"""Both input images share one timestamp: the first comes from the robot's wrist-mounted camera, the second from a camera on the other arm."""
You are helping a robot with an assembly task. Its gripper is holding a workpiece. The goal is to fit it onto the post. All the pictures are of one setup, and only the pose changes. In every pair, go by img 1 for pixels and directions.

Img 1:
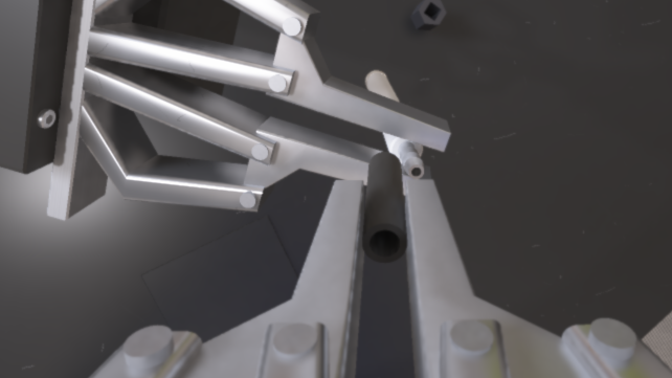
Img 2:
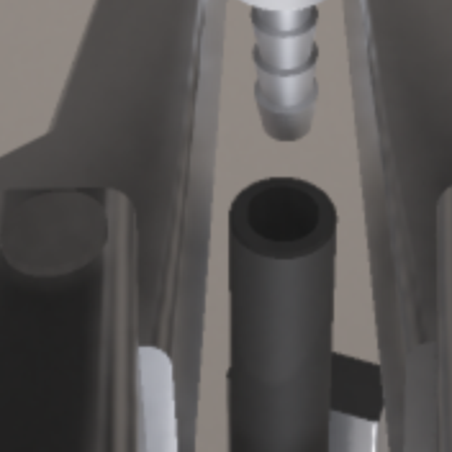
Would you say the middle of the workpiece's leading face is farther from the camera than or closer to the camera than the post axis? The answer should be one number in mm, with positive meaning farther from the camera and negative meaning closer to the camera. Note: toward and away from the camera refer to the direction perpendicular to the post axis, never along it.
-4.8
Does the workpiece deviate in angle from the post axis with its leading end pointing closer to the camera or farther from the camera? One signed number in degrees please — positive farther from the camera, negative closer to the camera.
2
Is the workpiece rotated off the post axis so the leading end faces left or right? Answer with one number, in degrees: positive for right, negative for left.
6
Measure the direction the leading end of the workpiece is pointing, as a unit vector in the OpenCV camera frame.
[-0.03, -0.34, 0.94]

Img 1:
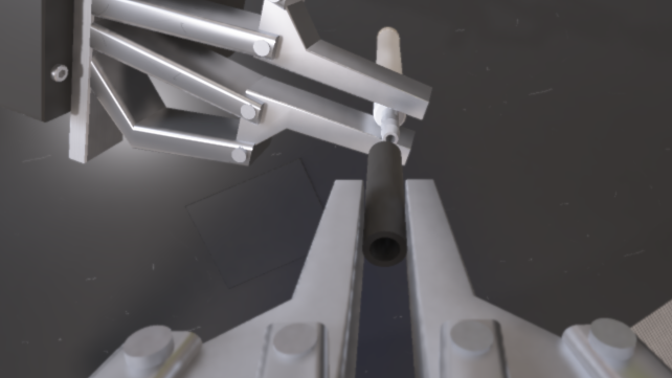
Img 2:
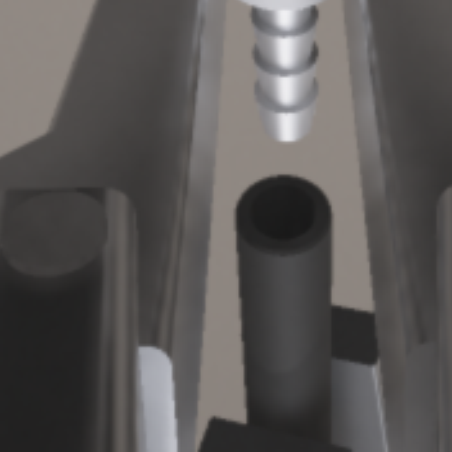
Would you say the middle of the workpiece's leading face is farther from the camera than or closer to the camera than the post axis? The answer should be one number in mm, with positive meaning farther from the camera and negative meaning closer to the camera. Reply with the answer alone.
0.0
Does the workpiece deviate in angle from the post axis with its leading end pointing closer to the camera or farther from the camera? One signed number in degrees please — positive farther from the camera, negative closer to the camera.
0
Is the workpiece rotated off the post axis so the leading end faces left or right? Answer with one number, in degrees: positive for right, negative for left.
0
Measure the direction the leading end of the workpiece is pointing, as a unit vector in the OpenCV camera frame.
[-0.03, -0.45, 0.89]

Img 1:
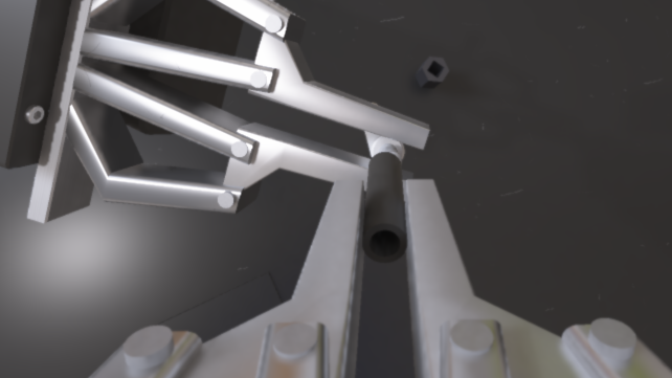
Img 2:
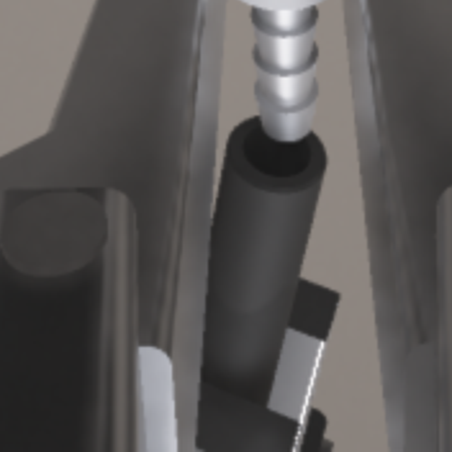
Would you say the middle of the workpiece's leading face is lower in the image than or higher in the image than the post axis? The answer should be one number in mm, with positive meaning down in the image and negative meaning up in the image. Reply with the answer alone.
0.1
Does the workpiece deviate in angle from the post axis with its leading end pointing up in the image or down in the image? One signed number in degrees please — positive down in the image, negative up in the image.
-9
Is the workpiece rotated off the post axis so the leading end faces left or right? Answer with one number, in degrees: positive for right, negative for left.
5
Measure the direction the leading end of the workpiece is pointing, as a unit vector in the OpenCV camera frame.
[-0.03, -0.34, 0.94]

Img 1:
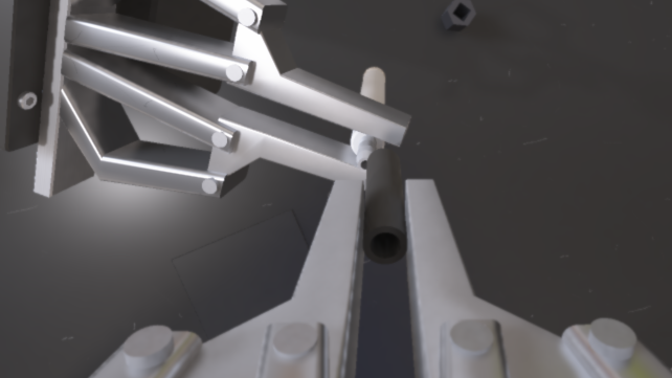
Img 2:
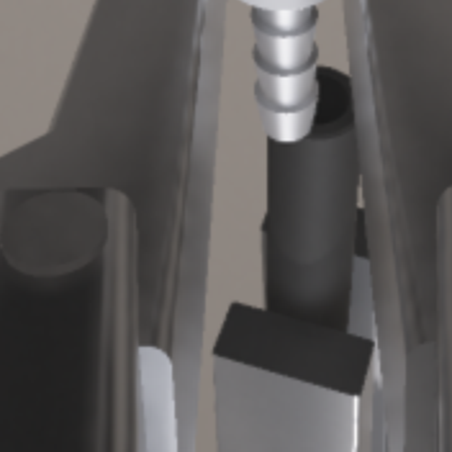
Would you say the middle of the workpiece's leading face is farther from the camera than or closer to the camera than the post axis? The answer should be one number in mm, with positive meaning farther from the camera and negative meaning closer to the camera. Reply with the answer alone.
-1.5
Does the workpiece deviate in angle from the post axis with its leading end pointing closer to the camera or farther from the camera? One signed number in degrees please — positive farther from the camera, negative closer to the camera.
-2
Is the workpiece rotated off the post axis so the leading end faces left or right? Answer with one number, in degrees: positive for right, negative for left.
-1
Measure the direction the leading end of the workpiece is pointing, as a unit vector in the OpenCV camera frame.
[-0.04, -0.38, 0.92]

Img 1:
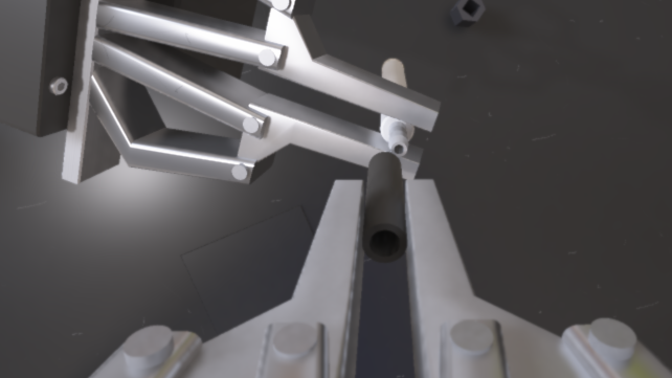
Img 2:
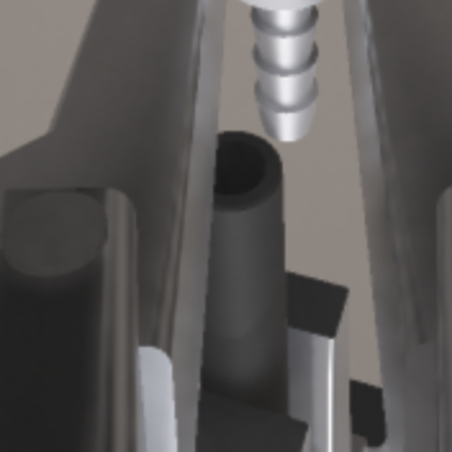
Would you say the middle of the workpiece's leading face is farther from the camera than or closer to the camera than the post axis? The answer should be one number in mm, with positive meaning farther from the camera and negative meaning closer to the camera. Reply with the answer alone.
3.5
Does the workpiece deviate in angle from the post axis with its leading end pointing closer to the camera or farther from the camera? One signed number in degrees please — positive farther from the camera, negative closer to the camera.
0
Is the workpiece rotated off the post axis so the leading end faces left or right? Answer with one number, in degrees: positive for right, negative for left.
0
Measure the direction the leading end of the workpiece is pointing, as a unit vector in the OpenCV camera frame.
[-0.03, -0.34, 0.94]

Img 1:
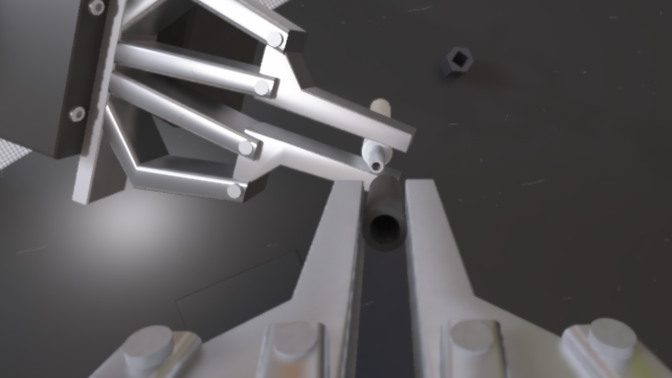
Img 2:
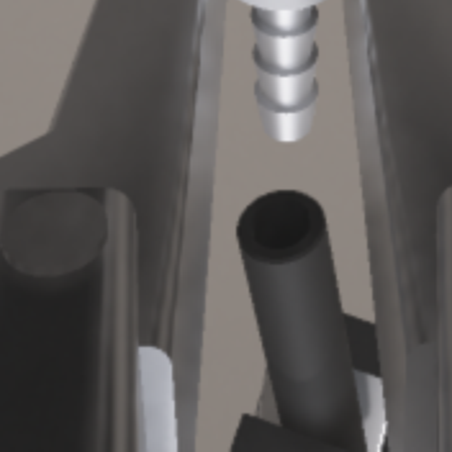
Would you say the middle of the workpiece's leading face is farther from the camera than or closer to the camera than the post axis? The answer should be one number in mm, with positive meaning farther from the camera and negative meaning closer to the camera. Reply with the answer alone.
1.6
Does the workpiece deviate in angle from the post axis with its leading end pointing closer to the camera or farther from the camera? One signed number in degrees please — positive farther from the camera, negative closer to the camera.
8
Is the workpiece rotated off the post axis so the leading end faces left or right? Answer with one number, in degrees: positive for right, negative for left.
0
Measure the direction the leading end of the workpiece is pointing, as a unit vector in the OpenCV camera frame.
[-0.03, -0.10, 0.99]
